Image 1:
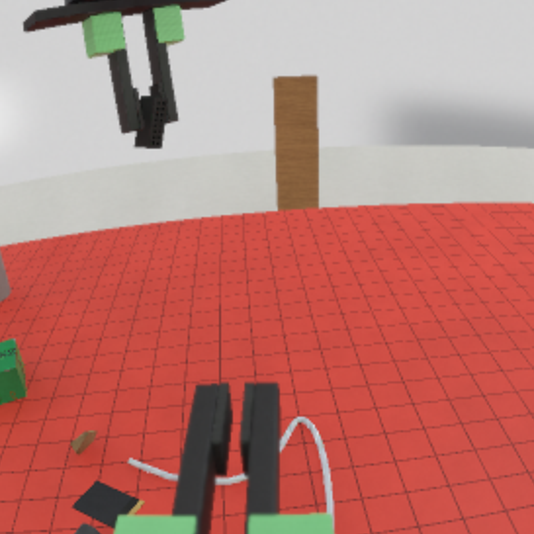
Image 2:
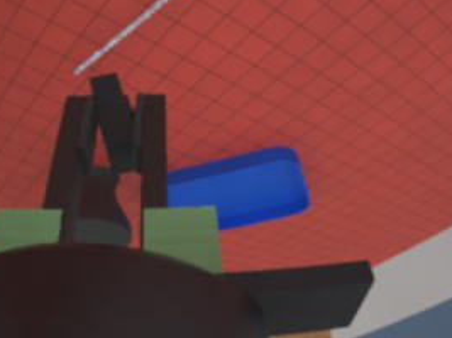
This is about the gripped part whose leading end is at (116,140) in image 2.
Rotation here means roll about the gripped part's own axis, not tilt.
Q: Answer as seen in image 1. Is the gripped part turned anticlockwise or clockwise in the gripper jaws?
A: clockwise
